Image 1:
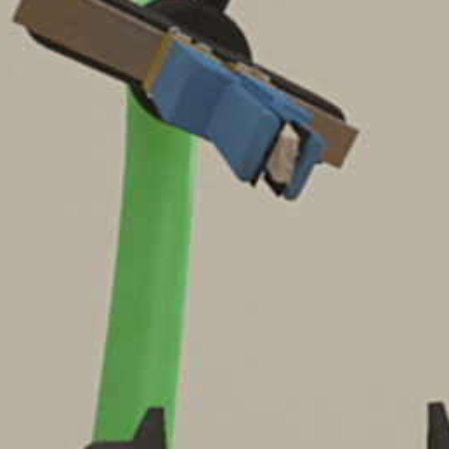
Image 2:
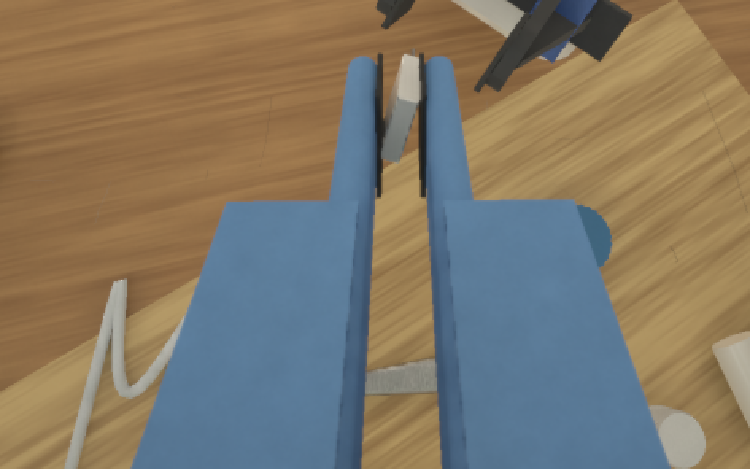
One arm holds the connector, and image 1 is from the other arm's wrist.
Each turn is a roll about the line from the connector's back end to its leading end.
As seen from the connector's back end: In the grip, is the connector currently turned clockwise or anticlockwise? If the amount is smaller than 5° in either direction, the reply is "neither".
clockwise

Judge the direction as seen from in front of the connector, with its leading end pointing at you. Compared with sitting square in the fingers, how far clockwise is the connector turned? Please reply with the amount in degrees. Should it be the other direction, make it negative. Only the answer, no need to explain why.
-17

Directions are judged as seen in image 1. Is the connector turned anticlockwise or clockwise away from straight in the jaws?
anticlockwise

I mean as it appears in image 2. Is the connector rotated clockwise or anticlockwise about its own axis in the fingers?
clockwise
